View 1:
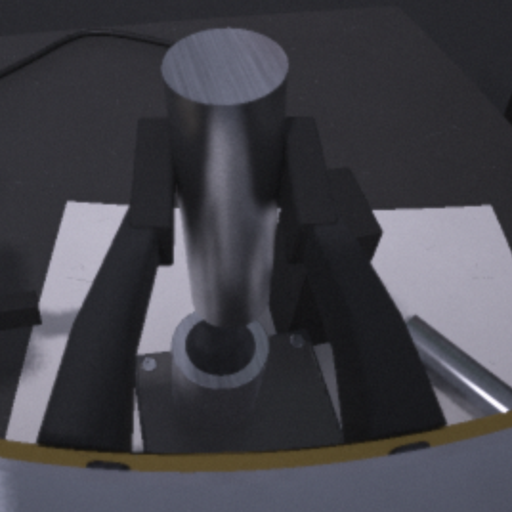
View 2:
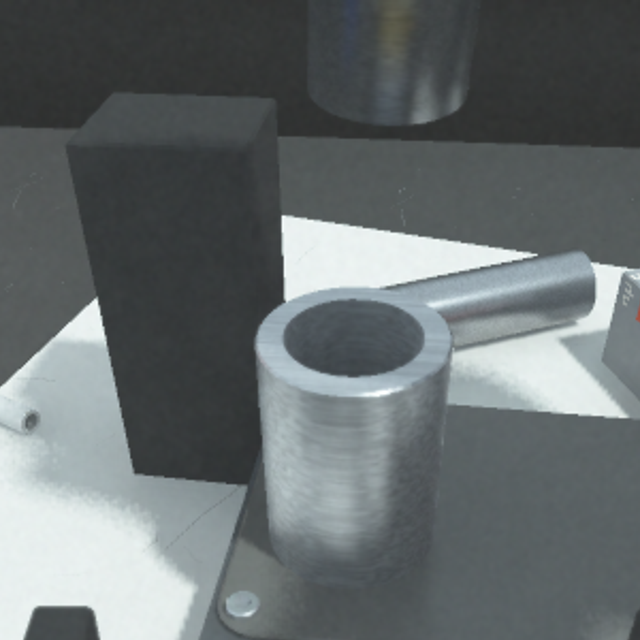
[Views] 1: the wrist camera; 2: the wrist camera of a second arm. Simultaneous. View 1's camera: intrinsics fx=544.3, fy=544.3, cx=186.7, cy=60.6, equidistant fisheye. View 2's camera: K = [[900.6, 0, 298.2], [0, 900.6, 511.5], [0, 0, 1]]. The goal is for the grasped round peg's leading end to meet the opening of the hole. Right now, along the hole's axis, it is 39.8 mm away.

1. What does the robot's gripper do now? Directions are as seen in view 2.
Swing the grasped round peg's top 2 degrees left and 5 degrees to the far side, pivoting on its lower end. Shift the grasped round peg 4 mm left. Then slide it straight in.
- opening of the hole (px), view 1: [220, 345]
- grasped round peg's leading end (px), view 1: [230, 293]
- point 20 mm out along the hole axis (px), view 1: [223, 316]
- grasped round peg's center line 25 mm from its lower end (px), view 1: [229, 244]
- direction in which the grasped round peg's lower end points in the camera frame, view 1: [0.07, 0.80, 0.60]
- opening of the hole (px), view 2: [353, 335]
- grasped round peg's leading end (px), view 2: [386, 88]
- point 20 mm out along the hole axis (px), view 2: [354, 223]
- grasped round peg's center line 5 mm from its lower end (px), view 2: [389, 49]
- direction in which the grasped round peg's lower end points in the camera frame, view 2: [-0.01, 0.66, 0.75]
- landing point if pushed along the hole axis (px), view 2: [378, 337]
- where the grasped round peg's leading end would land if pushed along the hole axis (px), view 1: [222, 355]
